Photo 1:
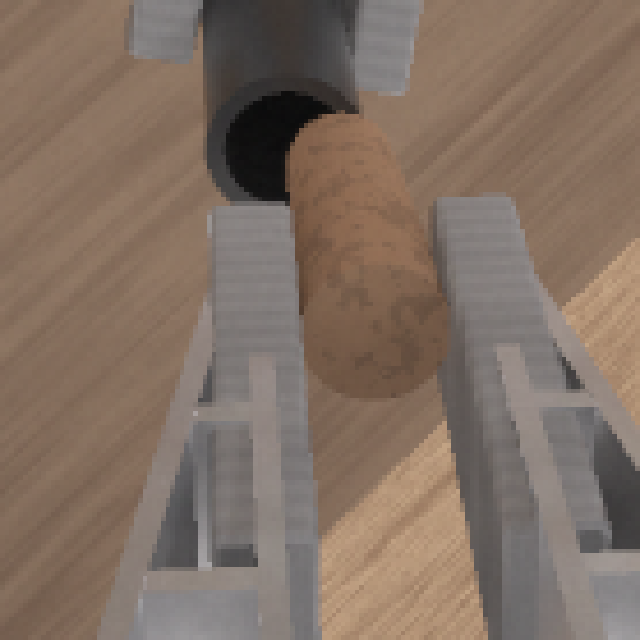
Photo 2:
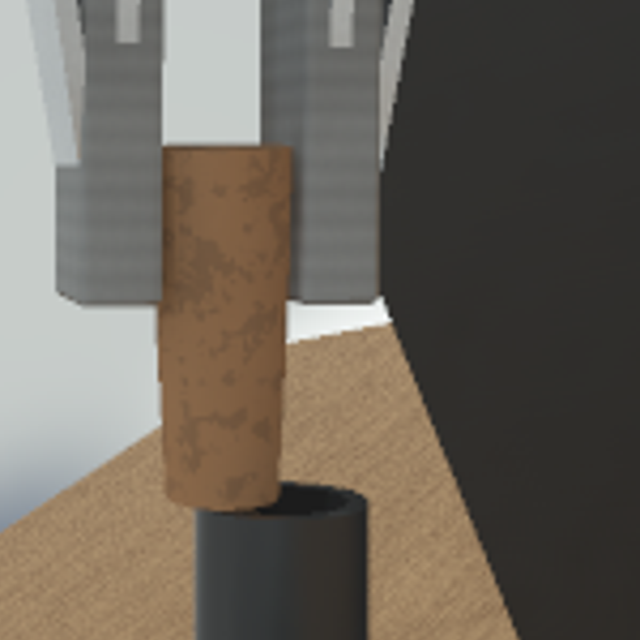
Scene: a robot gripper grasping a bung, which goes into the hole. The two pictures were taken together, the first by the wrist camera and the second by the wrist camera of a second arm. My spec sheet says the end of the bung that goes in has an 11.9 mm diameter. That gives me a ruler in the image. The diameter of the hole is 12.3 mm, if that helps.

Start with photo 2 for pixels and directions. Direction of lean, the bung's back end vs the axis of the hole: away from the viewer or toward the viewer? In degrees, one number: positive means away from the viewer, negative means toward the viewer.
-2
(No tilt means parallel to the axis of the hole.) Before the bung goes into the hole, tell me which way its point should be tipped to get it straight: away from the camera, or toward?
Toward
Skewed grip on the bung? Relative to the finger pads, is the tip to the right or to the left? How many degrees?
right, 1 deg
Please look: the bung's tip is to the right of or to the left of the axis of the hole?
left
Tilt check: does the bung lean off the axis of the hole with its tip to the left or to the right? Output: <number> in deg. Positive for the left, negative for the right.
0
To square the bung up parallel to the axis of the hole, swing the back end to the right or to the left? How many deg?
0 deg
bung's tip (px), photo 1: (340, 161)
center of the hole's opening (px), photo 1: (286, 148)
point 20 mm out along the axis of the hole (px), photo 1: (298, 255)
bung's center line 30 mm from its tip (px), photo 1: (374, 322)
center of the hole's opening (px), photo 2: (281, 500)
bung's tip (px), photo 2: (221, 495)
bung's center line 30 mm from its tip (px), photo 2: (221, 164)
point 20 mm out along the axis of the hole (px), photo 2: (283, 280)
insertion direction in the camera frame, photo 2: [0.00, 1.00, 0.10]
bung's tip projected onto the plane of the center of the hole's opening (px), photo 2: (221, 499)
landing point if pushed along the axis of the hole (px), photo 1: (339, 159)
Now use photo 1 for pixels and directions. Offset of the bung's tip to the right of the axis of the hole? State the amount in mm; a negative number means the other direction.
5.1
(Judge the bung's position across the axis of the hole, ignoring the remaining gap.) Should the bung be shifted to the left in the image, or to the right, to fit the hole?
It should be shifted to the left.
